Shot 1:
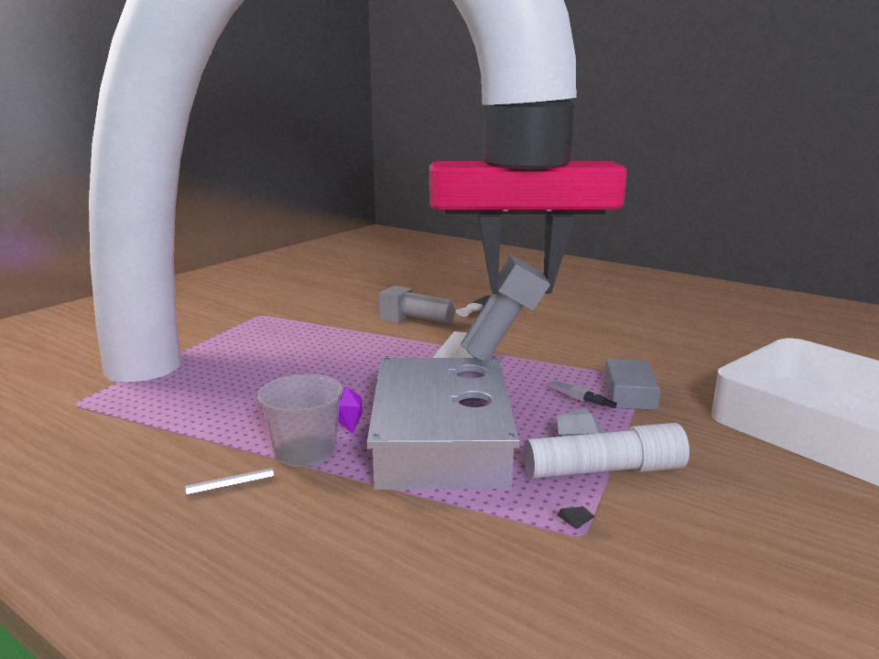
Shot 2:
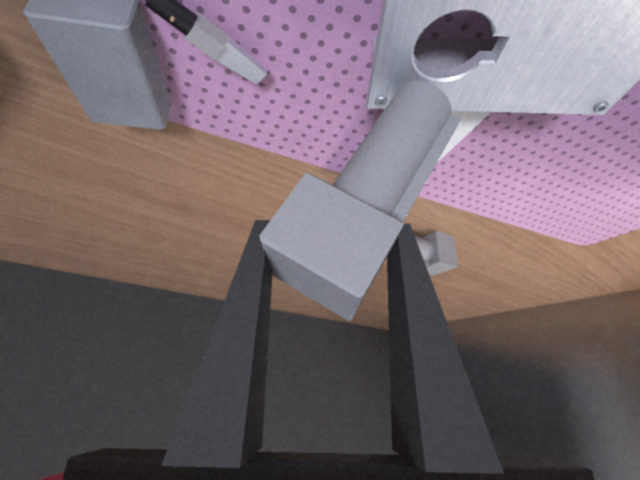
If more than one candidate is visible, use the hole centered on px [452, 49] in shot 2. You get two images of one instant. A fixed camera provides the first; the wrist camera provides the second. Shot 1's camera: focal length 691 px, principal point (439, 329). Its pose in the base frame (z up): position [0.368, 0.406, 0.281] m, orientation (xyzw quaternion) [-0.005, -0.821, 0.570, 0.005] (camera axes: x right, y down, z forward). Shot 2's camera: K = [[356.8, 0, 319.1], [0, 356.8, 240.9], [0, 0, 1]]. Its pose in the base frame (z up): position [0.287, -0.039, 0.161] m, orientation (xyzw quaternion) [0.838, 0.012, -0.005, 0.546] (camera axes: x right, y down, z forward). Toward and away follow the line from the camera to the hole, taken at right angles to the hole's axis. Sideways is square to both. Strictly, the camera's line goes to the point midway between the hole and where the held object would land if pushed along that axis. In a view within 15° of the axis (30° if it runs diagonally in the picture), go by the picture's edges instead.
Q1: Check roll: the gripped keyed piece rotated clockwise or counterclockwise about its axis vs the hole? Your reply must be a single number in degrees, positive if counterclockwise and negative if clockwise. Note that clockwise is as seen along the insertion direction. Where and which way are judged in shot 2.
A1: 0
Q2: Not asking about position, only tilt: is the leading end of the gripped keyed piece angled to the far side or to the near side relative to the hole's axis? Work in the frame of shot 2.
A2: far side
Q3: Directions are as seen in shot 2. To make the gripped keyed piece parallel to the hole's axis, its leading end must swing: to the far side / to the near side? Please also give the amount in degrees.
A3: near side, 13°
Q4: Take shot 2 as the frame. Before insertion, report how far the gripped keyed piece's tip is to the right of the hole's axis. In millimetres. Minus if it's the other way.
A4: -13.2
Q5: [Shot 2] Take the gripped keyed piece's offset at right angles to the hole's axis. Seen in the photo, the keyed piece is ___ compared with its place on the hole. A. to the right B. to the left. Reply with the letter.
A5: B
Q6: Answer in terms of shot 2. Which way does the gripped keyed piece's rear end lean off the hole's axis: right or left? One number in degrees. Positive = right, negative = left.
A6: -27
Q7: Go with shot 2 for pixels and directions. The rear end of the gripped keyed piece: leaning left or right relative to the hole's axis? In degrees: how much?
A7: left, 27°
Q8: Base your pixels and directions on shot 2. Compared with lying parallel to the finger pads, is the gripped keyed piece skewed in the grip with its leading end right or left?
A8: right
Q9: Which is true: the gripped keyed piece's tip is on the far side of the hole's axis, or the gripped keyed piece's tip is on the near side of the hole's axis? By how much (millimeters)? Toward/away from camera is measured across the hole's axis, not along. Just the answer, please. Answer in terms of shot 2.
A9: far side, 15.3 mm
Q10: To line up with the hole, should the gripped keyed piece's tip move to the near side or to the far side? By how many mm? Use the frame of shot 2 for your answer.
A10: near side, 15.3 mm
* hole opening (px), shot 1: (470, 371)
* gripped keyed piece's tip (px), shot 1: (476, 353)
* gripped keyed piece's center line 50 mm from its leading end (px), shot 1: (506, 306)
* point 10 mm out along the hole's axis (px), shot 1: (470, 360)
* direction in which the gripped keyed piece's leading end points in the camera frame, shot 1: [-0.50, 0.82, 0.29]
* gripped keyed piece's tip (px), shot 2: (423, 105)
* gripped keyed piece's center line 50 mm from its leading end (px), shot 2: (364, 197)
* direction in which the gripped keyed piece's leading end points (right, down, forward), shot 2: [0.52, -0.78, 0.35]
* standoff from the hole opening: 7.9 mm
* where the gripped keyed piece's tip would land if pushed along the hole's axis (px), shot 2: (421, 90)
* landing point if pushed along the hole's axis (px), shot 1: (475, 362)
